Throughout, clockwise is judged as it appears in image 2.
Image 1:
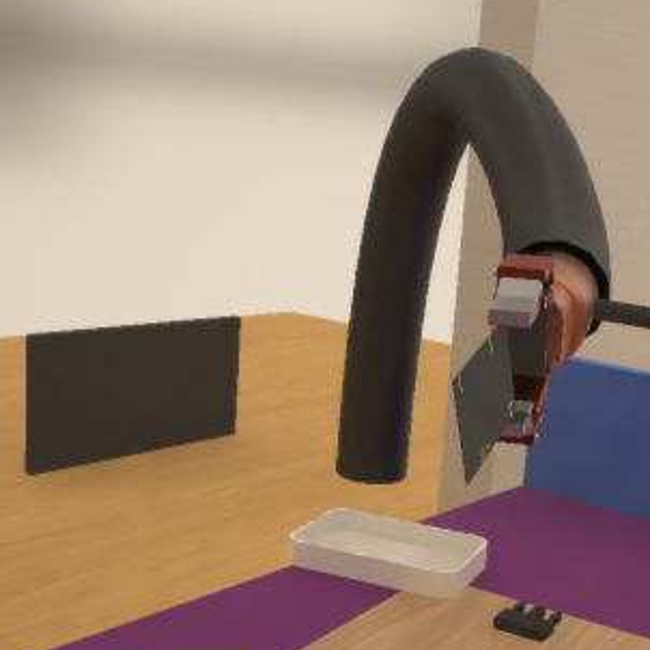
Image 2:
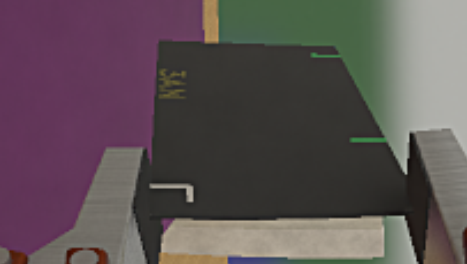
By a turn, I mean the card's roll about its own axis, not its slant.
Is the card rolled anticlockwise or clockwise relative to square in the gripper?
clockwise
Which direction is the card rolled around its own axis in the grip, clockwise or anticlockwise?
clockwise
